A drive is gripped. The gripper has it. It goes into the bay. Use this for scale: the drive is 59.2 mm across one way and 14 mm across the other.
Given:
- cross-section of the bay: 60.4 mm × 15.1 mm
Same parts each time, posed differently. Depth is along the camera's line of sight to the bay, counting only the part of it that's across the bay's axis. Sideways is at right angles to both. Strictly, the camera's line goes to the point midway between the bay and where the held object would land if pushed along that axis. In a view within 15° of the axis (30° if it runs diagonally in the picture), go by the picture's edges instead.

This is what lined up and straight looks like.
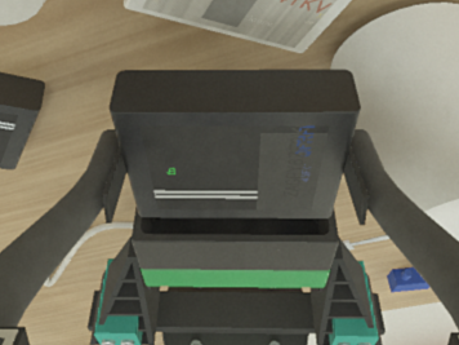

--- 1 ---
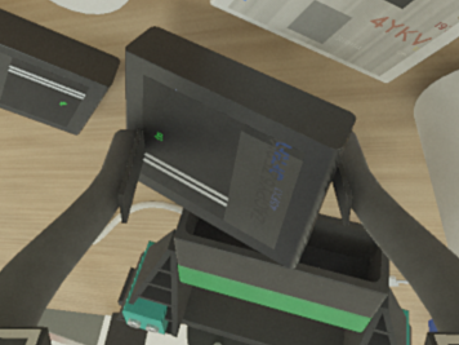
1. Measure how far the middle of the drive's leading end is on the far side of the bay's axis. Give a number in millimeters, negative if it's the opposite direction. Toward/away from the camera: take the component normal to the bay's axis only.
3.1
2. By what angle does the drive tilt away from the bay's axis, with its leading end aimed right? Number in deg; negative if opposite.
-5
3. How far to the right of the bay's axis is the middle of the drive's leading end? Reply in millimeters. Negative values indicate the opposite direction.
-21.8
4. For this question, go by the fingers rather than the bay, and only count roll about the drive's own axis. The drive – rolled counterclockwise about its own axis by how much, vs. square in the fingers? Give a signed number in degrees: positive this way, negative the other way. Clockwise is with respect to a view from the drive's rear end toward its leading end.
-29
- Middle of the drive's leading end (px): (214, 202)
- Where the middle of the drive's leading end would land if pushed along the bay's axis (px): (214, 215)
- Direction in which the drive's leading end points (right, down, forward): [-0.11, 0.78, 0.61]

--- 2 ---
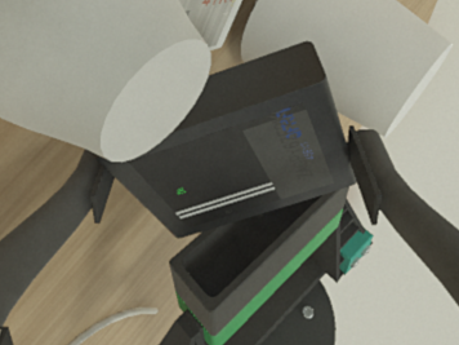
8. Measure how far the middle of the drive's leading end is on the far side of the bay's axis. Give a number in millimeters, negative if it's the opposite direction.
2.5
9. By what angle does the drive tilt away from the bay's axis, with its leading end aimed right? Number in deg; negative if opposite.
18
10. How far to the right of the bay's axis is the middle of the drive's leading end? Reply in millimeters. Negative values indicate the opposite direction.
-2.6
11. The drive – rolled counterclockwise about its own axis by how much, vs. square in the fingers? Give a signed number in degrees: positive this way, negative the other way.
10
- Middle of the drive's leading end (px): (260, 192)
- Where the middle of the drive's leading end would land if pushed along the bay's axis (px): (259, 207)
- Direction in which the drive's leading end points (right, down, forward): [0.34, 0.65, 0.68]

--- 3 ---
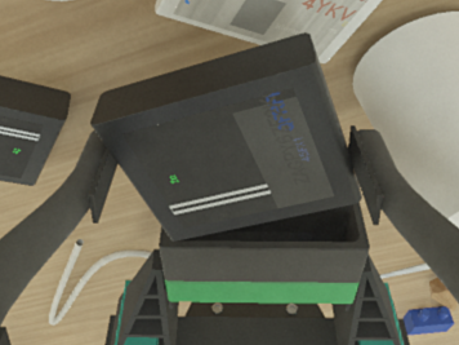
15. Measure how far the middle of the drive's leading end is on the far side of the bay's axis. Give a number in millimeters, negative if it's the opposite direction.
-2.8
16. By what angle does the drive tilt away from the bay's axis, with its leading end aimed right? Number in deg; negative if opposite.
20
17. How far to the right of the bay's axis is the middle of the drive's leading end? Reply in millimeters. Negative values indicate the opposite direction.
-0.7
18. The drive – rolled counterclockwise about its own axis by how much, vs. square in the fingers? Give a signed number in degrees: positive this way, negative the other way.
-1
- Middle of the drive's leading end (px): (261, 203)
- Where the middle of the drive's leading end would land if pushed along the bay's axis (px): (259, 227)
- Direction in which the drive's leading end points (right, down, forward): [0.36, 0.78, 0.51]

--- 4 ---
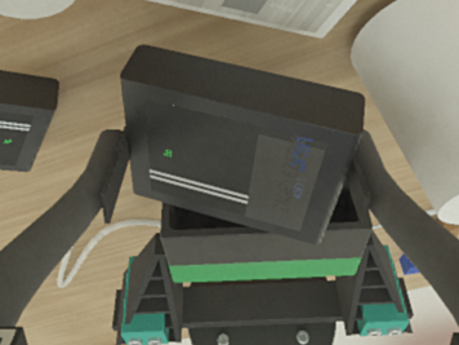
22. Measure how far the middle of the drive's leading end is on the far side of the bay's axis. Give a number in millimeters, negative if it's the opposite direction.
-1.5
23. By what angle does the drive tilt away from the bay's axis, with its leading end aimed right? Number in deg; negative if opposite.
-6
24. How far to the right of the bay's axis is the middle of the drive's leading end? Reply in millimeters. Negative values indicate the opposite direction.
-11.1
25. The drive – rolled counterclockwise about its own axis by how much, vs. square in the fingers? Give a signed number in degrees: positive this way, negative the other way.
-14
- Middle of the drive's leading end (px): (228, 199)
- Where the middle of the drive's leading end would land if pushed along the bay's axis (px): (228, 207)
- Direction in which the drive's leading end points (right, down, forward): [-0.05, 0.75, 0.66]

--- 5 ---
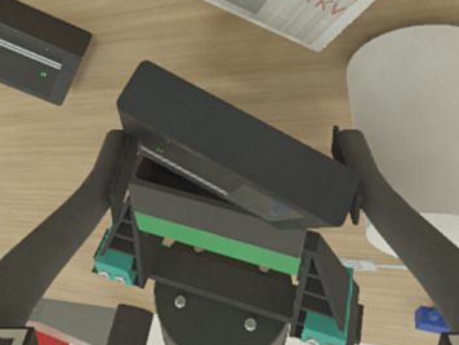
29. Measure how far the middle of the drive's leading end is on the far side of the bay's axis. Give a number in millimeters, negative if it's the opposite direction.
-4.5
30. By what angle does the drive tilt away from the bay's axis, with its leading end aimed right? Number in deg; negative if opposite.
-7
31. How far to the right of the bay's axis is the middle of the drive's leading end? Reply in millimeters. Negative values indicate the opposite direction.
-1.9
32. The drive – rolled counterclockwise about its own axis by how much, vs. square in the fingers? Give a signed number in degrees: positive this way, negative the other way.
-27
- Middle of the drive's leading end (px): (213, 168)
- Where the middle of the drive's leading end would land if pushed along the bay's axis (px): (214, 192)
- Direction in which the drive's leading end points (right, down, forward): [-0.13, 0.35, 0.93]

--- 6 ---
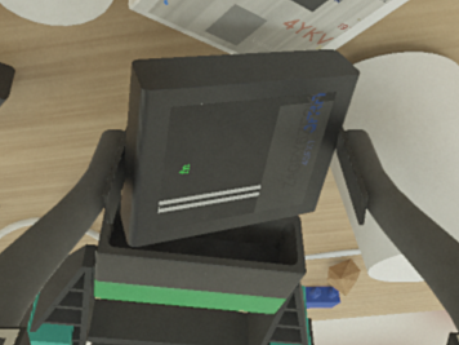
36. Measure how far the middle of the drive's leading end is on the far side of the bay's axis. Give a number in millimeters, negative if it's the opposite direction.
1.4
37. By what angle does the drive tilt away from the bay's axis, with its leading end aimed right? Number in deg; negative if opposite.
8
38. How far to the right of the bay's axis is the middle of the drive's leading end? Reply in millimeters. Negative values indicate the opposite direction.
2.2
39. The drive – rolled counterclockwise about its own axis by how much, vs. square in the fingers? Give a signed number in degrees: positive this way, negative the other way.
22
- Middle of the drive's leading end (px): (222, 210)
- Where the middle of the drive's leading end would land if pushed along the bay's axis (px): (213, 232)
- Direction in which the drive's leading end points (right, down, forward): [-0.14, 0.87, 0.47]

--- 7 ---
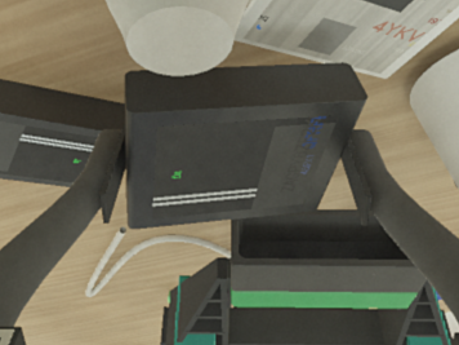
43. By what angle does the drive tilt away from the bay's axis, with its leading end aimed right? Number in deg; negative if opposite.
-7
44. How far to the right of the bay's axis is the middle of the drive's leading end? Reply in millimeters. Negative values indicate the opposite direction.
-34.6
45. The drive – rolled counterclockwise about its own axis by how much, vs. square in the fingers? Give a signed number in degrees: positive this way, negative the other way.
11
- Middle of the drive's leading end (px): (223, 199)
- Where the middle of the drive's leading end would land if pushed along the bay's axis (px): (224, 230)
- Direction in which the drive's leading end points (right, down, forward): [-0.11, 0.75, 0.65]
